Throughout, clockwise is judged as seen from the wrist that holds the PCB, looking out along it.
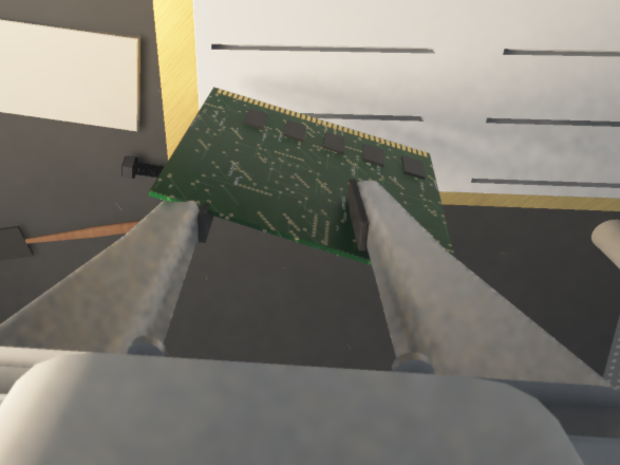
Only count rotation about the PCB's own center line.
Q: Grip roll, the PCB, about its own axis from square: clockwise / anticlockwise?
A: Clockwise
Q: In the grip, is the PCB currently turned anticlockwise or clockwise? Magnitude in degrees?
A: Clockwise, 14 deg
